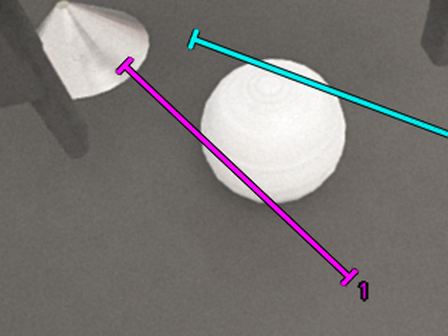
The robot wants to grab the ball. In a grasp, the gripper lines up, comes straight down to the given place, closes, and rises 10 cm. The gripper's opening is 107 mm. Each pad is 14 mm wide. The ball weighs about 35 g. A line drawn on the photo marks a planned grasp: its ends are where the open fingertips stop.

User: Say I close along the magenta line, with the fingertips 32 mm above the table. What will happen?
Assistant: It slips out as the fingers close.
